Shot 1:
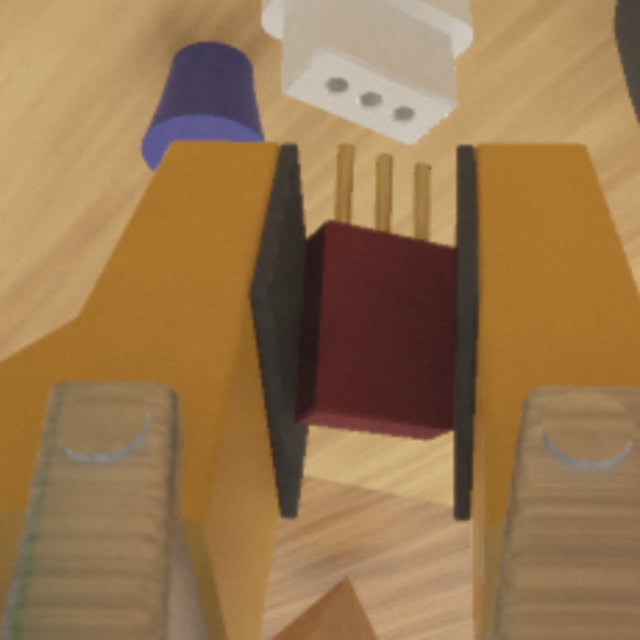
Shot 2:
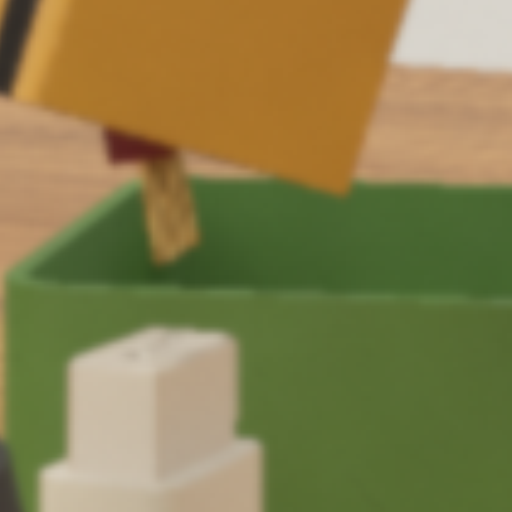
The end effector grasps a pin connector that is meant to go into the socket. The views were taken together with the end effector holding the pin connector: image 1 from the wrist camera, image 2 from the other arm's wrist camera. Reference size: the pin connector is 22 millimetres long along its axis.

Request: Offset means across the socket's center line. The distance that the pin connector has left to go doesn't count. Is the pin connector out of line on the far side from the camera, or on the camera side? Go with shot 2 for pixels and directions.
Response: On the camera side, 0.8 mm.
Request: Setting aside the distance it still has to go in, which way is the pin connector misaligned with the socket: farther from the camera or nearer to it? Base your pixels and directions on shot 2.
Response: Nearer
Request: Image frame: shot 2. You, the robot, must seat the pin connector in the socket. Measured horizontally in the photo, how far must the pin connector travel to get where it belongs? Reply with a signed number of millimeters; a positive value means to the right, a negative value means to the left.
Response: -1.6 mm
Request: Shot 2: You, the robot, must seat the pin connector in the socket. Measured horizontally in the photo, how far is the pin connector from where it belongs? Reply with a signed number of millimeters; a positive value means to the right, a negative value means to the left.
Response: +1.6 mm
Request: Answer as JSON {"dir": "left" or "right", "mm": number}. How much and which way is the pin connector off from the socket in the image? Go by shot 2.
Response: {"dir": "right", "mm": 1.6}
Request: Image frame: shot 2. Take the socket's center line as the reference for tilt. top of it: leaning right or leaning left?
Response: left
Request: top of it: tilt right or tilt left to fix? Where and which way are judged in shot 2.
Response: right
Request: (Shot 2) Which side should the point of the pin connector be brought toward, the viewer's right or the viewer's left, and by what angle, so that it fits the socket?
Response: The viewer's left, 9.9°
